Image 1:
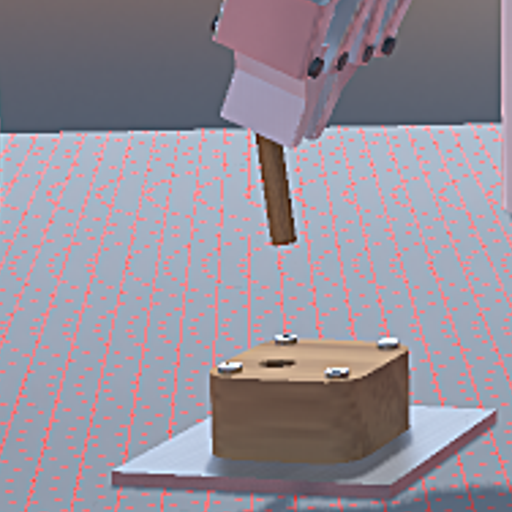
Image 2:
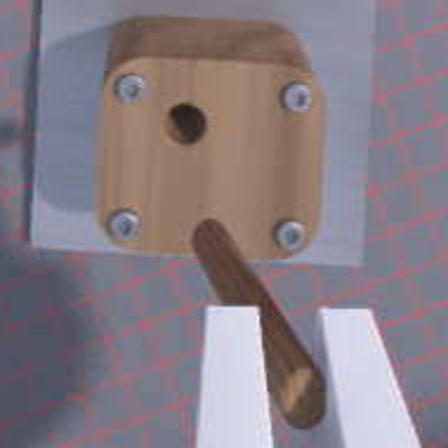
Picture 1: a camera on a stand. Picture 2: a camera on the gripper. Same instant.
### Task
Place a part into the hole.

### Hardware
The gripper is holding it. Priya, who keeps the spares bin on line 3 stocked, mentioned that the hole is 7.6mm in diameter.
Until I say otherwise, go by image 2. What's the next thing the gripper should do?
Swing the part's rear end 13 degrees to the left and 10 degrees further from the camera, pivoting on its leading end. Move the part 2.1 mm to the left and 1.8 mm nearer to the camera. Then guide it straight in.
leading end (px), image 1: (284, 244)
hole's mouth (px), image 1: (277, 363)
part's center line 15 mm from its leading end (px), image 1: (274, 179)
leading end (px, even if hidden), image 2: (208, 238)
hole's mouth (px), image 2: (184, 125)
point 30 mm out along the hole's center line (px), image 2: (194, 239)
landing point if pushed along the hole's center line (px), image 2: (197, 134)
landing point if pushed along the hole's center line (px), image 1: (288, 361)
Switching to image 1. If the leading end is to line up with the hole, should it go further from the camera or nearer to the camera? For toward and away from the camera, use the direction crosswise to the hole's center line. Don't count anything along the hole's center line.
nearer
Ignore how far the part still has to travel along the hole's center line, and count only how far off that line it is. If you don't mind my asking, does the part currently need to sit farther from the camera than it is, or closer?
closer
